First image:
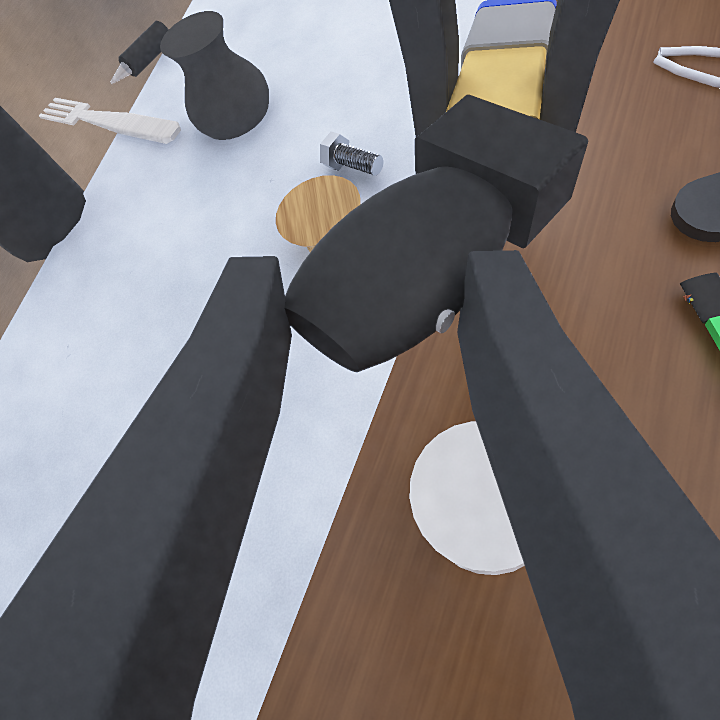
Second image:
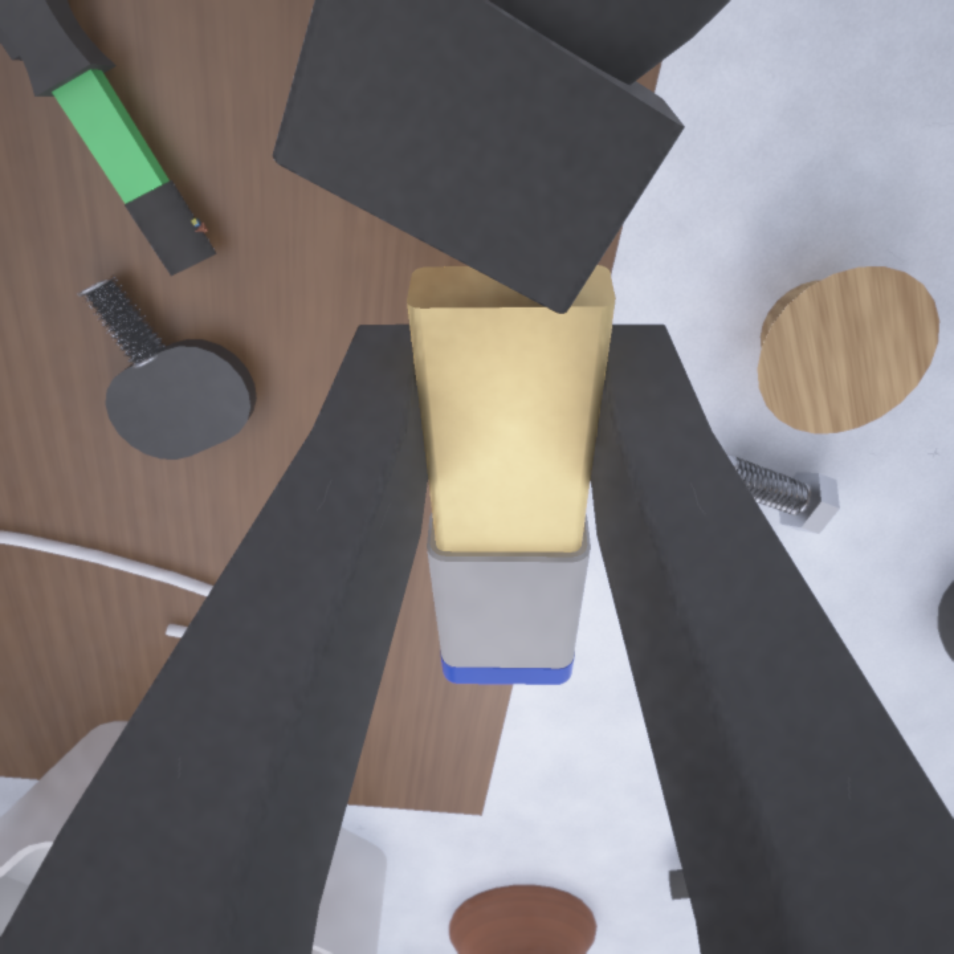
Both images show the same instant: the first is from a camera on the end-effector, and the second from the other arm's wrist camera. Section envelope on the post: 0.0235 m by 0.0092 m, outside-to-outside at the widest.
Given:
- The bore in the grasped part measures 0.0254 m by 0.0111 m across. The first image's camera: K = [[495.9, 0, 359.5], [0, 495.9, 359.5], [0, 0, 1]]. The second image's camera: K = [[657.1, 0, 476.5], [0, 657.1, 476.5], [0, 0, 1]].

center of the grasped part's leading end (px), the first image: (518,146)
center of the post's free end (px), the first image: (488,135)
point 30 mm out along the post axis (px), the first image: (473,202)
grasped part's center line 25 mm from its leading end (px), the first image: (454,208)
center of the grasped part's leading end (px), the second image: (437,217)
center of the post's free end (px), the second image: (510,285)
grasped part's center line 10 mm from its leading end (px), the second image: (480,122)
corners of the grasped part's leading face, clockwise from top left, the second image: (267,160), (321,125), (565,260), (565,319)
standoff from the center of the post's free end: 9 mm
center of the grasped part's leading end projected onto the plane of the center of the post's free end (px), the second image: (442,293)
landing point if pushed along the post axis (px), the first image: (521,128)
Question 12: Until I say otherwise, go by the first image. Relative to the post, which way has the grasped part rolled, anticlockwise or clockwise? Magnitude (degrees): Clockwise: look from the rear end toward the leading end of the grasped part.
6.1° clockwise
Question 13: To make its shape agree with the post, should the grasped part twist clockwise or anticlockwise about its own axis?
anticlockwise
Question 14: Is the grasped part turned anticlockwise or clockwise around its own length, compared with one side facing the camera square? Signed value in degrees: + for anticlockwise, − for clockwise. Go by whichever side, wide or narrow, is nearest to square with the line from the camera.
32.0
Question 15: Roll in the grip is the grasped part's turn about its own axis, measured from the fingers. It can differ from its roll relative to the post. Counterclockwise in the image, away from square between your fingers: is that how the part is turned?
Yes
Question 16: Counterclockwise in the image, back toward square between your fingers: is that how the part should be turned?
No
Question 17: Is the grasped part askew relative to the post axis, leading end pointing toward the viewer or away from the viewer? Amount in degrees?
10.0° toward
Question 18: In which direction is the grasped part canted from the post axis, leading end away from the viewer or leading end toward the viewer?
toward
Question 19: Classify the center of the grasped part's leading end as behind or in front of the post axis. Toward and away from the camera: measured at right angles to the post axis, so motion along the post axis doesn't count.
in front
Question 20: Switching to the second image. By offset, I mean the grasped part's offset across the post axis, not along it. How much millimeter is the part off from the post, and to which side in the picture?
8 mm to the left
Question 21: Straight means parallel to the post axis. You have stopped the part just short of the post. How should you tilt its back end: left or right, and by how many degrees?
Left, 28.2°
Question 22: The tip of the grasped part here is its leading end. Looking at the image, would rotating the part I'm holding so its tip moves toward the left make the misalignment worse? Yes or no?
Yes
